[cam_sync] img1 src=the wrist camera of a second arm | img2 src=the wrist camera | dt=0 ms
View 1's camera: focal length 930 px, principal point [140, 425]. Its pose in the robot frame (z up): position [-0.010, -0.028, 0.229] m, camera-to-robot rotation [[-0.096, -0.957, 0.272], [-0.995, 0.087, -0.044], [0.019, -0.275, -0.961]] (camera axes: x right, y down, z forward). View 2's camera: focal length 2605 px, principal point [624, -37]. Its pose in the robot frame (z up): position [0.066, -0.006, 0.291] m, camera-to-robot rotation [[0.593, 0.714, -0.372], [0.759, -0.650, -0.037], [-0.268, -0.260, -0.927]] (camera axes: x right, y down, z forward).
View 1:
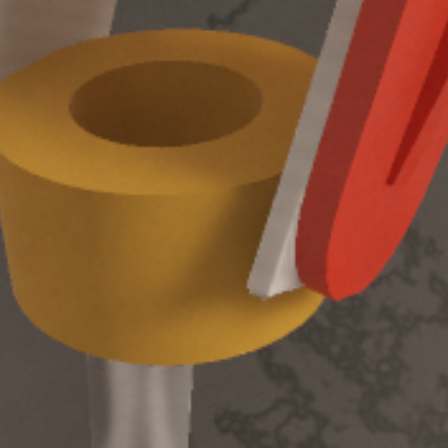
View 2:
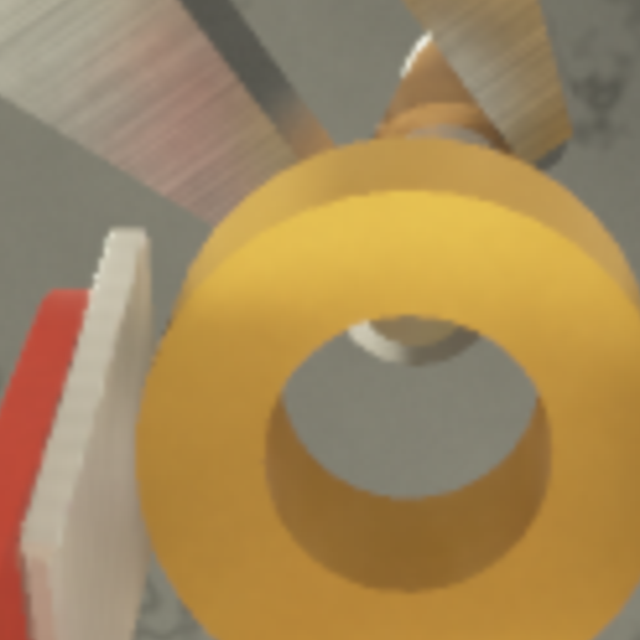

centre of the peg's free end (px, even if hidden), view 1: [140, 305]
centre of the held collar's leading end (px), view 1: [170, 265]
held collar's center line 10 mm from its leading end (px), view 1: [167, 154]
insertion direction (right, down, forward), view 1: [0.00, 0.68, 0.73]
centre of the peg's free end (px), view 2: [414, 291]
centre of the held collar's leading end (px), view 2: [410, 373]
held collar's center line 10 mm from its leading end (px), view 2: [409, 429]
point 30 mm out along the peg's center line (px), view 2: [363, 456]
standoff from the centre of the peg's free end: 1.6 mm
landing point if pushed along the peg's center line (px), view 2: [413, 365]
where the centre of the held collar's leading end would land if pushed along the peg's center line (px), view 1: [169, 280]
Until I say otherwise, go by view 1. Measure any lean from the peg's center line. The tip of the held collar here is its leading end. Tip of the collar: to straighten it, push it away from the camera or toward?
Away
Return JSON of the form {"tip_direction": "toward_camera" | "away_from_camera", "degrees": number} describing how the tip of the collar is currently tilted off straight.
{"tip_direction": "toward_camera", "degrees": 3}
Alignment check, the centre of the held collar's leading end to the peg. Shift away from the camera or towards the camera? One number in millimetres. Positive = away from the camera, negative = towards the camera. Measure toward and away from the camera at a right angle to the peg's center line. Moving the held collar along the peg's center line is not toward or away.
-3.4
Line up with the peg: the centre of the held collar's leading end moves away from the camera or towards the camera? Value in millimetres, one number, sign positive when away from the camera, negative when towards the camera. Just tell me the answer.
-3.4
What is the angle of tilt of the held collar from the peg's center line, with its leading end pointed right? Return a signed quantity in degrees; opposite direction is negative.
3
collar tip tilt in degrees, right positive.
3
